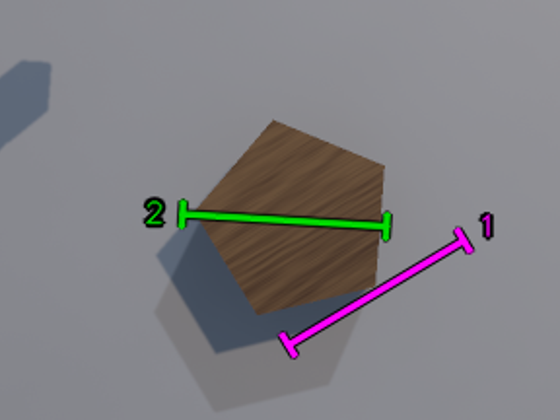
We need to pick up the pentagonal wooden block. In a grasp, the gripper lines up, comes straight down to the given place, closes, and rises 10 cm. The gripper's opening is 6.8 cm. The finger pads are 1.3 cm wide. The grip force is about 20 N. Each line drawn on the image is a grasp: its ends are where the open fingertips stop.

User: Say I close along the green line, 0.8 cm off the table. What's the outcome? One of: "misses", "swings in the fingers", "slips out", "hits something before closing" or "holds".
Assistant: holds
